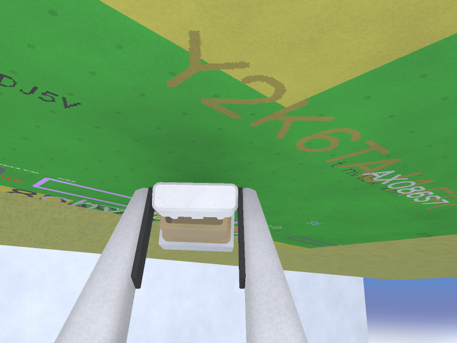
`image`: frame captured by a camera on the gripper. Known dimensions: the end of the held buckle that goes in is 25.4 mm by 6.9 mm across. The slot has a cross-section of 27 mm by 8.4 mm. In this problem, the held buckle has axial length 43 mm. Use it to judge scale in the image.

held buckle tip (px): (197, 211)
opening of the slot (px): (194, 215)
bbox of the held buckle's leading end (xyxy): [172, 203, 223, 219]
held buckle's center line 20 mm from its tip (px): (196, 205)
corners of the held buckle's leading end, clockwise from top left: (172, 203), (223, 204), (222, 219), (172, 218)
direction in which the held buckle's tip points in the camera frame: [-0.06, 0.22, 0.97]
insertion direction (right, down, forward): [-0.03, 0.34, 0.94]
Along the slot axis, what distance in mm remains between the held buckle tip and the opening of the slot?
Can't tell exactly from nearly end-on: probably 0 to 12 mm. A look from the side would settle it.
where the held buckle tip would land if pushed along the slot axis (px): (198, 215)
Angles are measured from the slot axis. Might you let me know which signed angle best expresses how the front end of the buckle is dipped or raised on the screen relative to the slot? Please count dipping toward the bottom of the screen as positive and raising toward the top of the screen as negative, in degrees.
-7°
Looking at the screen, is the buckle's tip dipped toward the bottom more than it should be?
No
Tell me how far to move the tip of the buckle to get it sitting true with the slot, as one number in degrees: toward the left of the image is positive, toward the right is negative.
-2°
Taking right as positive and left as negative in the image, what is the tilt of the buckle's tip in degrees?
-2°
